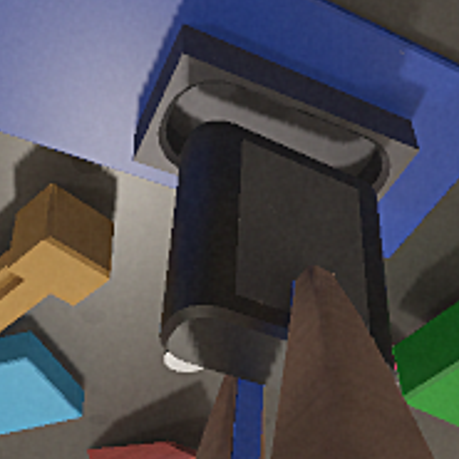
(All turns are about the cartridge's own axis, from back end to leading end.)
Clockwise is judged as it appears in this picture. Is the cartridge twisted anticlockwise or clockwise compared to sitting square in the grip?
anticlockwise
